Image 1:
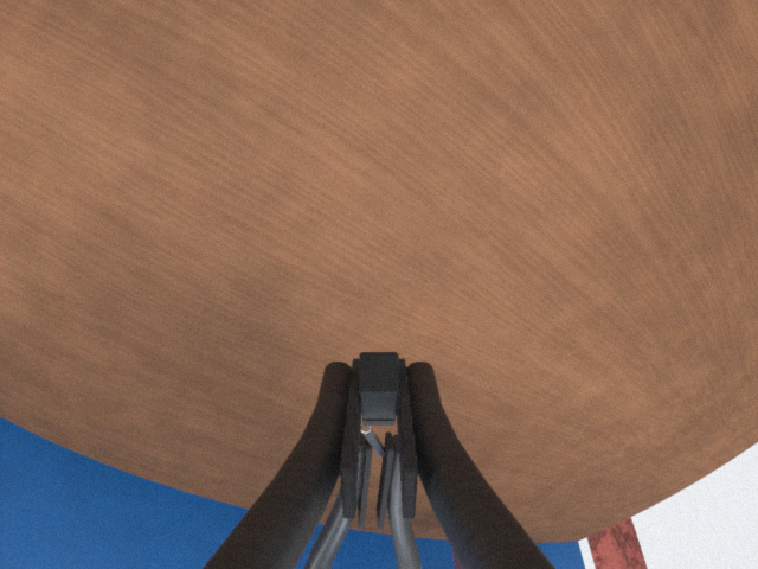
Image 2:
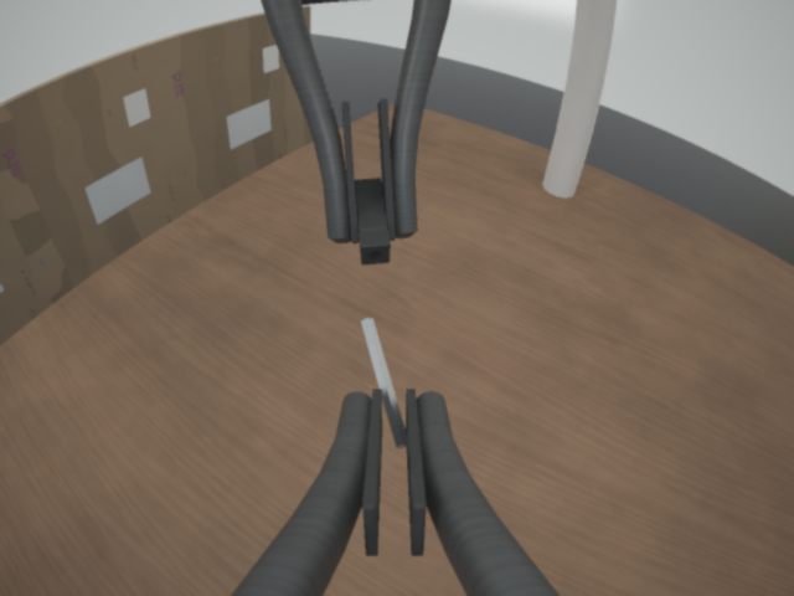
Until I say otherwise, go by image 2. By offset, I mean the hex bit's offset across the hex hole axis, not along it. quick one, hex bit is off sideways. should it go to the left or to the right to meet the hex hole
to the right
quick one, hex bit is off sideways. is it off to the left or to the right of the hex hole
to the left
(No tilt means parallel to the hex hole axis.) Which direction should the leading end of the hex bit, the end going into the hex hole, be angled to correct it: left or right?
right
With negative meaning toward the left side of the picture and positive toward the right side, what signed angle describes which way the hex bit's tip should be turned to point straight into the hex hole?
+8.8°
